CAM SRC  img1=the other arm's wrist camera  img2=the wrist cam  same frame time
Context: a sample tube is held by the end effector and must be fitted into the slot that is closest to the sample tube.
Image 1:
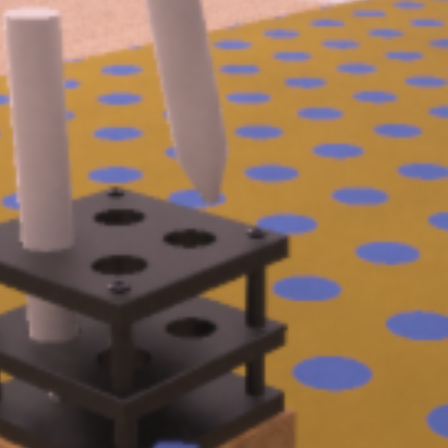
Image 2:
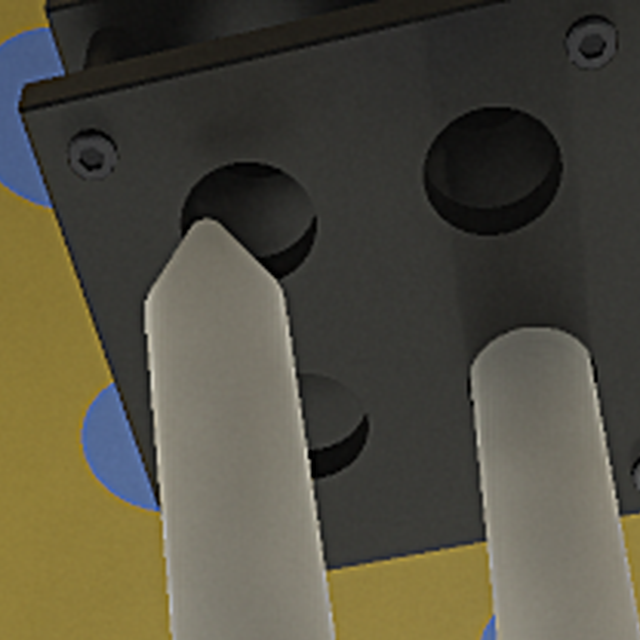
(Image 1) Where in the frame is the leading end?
(211, 202)
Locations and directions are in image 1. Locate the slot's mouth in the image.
(189, 238)
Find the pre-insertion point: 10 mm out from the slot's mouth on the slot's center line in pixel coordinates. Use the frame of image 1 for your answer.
(189, 196)
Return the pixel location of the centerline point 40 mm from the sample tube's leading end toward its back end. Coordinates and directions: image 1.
(177, 21)
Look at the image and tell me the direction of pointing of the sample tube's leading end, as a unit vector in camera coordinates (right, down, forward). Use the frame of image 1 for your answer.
[0.18, 0.88, 0.45]
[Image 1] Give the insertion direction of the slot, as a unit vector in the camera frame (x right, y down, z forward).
[-0.01, 0.86, 0.51]
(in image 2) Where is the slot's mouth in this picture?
(248, 225)
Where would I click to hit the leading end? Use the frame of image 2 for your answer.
(206, 233)
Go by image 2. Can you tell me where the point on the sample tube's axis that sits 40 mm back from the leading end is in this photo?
(243, 552)
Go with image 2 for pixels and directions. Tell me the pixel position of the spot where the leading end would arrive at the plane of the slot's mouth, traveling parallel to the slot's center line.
(210, 185)
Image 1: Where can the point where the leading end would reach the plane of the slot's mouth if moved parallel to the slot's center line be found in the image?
(211, 240)
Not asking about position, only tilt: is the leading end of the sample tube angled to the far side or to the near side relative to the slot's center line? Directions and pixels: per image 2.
near side
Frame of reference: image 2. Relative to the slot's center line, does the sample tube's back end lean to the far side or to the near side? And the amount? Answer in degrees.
far side, 8.7°
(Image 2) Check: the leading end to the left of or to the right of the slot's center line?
left
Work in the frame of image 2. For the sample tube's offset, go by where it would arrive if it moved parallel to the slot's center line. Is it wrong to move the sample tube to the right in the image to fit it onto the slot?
No
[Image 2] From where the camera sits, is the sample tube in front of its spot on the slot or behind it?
in front
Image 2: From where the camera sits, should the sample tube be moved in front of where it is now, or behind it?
behind
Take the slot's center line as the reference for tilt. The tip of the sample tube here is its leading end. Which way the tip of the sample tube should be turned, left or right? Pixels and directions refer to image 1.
It should be turned to the left.
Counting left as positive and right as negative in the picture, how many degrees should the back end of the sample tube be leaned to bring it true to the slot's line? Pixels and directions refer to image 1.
-10.5°
